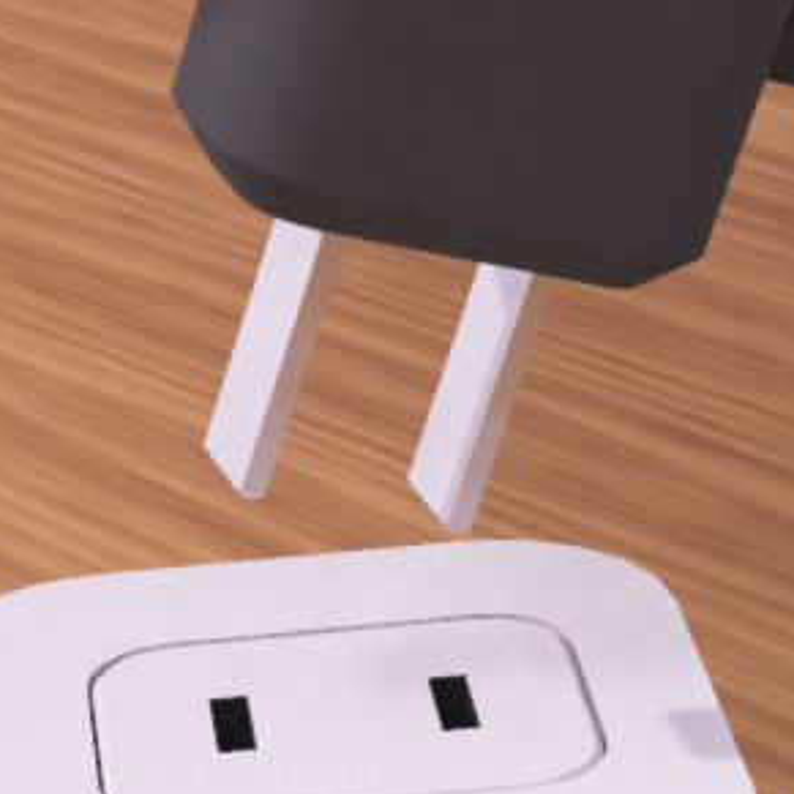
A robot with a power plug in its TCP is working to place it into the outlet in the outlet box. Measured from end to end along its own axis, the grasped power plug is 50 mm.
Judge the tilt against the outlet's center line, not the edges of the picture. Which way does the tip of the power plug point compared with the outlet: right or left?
Left
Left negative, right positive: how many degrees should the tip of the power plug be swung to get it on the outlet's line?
21°
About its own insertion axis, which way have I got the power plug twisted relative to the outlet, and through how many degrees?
Counterclockwise, through 14 degrees.
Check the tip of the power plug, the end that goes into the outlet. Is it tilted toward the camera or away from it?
Toward the camera
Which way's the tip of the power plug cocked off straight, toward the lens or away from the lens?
Toward
